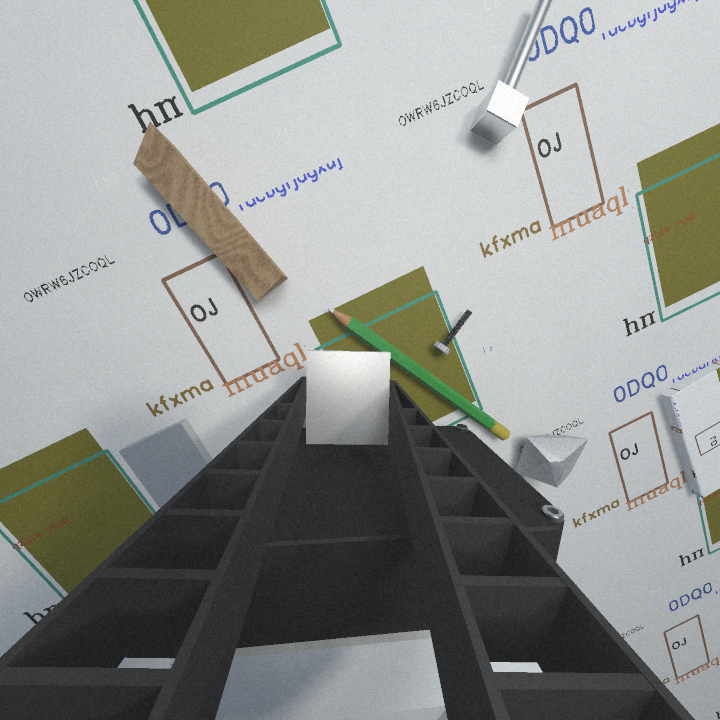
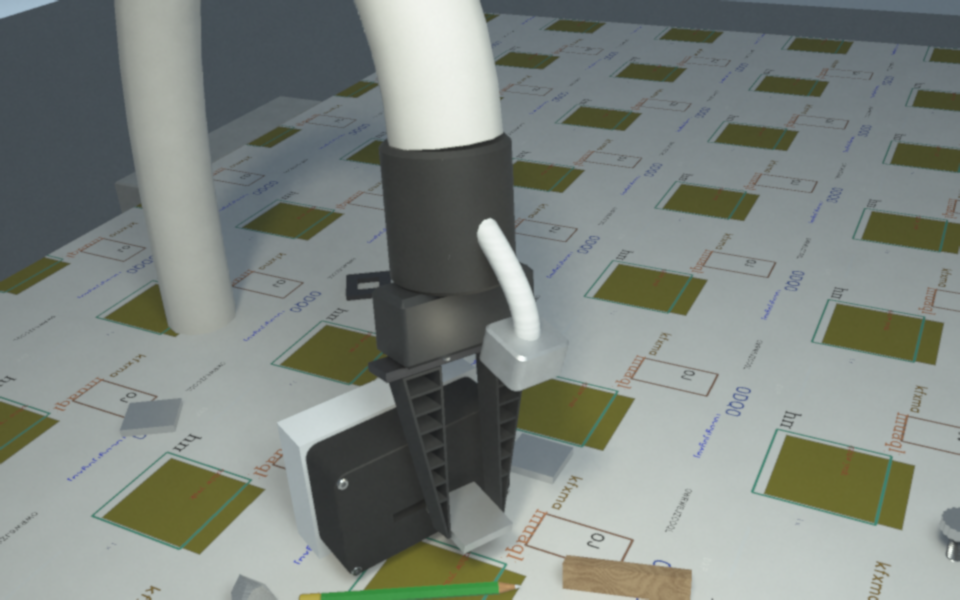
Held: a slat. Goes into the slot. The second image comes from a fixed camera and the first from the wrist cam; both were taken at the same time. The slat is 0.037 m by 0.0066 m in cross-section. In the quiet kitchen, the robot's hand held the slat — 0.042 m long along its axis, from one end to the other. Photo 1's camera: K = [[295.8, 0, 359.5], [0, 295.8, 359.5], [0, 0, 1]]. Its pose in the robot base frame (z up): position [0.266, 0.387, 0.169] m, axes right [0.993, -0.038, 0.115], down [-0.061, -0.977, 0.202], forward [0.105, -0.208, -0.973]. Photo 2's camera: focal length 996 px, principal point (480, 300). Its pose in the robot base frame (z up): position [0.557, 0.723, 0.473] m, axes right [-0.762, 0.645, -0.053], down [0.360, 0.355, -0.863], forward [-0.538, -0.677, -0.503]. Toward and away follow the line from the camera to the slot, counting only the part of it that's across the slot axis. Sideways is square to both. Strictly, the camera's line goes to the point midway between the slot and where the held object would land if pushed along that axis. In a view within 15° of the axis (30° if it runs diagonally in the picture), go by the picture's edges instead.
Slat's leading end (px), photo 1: (347, 442)
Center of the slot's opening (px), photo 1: (387, 452)
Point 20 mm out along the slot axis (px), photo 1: (390, 413)
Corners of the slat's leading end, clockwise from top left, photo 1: (308, 439), (386, 440), (387, 445), (305, 444)
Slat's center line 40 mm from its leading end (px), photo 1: (348, 355)
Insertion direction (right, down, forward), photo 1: [-0.04, 0.98, 0.20]
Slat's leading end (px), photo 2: (450, 495)
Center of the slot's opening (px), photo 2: (418, 506)
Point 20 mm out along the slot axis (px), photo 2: (435, 523)
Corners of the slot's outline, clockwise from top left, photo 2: (392, 514), (442, 489), (443, 497), (394, 522)
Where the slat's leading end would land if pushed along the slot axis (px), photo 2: (444, 489)
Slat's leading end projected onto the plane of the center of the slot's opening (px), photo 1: (346, 456)

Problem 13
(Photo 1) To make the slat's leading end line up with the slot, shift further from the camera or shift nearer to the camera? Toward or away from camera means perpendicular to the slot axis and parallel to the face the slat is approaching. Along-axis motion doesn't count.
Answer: Further

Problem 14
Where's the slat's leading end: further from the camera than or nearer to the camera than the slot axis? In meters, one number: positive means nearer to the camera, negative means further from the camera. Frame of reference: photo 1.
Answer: 0.0058

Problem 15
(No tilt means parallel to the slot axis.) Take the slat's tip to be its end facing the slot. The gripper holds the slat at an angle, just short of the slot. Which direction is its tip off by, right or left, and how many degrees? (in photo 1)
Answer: Right, 2 degrees

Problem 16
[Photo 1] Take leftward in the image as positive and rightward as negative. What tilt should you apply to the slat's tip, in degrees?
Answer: 2°

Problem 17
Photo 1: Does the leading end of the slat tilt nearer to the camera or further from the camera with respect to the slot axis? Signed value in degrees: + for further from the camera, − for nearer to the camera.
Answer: -8

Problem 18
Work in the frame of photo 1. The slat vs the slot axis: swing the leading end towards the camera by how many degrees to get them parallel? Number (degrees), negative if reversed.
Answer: -8

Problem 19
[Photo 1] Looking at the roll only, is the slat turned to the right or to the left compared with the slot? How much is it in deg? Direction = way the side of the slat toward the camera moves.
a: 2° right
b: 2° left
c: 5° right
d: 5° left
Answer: d

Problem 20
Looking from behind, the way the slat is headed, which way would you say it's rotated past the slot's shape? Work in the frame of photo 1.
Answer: Clockwise.

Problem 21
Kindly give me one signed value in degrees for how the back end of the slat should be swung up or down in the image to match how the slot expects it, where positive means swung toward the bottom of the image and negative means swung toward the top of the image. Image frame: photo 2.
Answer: -4°

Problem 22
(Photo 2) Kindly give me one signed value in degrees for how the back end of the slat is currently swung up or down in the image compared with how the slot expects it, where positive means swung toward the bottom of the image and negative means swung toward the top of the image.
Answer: +4°

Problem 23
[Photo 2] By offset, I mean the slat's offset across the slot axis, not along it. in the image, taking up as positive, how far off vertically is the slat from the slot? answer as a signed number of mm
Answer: +18.8 mm

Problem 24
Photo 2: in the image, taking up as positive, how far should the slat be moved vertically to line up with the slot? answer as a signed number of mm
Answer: -18.8 mm
